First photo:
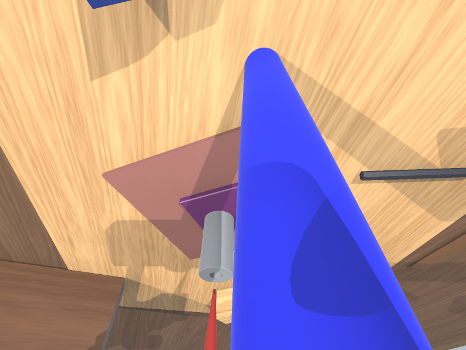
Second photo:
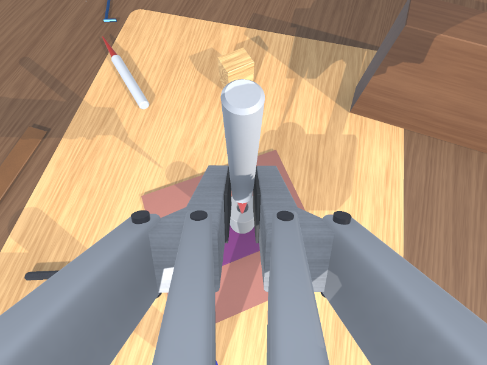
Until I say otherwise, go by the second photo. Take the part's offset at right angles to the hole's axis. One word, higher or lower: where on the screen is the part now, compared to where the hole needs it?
lower
